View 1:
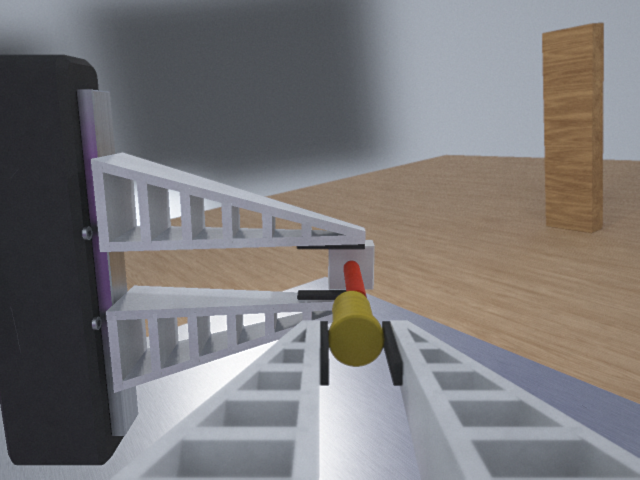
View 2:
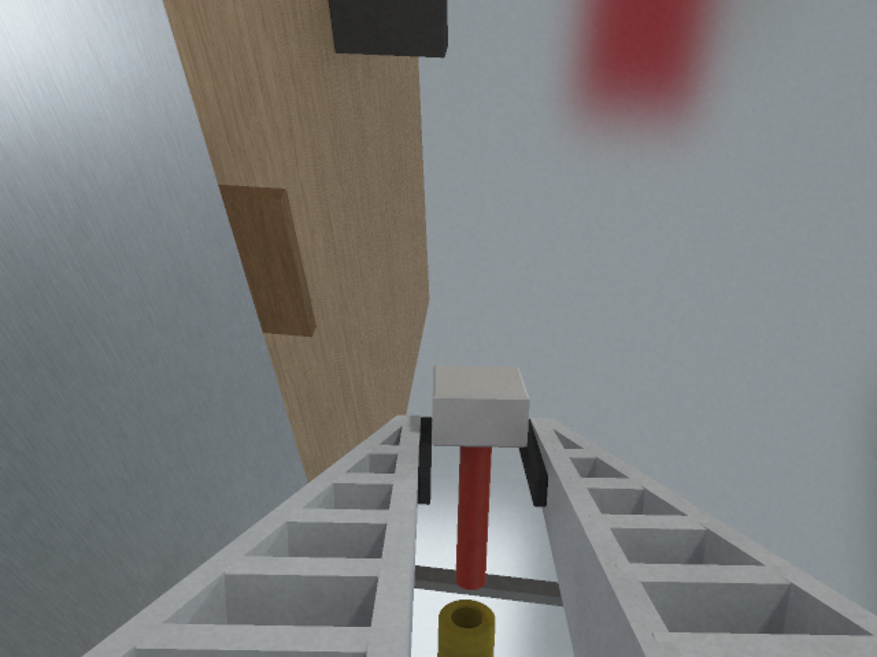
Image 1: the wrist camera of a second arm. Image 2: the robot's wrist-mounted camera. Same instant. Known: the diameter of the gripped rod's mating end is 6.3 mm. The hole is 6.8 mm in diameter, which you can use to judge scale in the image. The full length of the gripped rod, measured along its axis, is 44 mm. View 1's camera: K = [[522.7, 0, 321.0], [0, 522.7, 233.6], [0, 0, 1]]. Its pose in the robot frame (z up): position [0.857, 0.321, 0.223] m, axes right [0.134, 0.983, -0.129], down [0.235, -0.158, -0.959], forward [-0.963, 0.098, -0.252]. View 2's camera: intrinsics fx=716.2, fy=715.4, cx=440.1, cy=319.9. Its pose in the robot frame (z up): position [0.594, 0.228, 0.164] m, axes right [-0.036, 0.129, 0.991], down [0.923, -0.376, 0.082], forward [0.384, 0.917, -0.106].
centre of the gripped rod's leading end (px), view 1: (357, 299)
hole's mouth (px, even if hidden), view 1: (351, 308)
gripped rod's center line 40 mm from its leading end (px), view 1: (350, 264)
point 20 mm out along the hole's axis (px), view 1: (348, 287)
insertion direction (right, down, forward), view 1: [0.00, 0.23, -0.97]
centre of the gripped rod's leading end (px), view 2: (470, 580)
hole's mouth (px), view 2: (467, 616)
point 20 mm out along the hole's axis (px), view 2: (470, 530)
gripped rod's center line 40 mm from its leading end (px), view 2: (477, 401)
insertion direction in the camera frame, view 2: [-0.02, 0.97, 0.26]
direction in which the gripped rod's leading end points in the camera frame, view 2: [-0.02, 0.97, 0.26]
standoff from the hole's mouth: 6.9 mm
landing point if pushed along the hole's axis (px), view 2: (469, 609)
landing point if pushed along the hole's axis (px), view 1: (358, 307)

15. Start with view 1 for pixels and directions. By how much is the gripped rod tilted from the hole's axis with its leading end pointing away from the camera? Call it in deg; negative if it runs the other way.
0

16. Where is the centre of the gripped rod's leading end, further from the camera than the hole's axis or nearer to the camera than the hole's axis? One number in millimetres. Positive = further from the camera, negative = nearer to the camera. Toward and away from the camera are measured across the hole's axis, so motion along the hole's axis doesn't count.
-0.2

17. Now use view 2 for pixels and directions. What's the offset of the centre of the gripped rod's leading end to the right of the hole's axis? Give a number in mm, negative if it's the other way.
+0.4

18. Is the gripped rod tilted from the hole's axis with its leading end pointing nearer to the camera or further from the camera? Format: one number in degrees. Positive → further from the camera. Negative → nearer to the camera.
0

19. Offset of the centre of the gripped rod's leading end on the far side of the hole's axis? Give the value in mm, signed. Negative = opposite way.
+2.3

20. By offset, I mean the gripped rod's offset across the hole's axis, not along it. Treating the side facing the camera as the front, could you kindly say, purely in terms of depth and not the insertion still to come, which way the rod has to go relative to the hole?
Toward the front
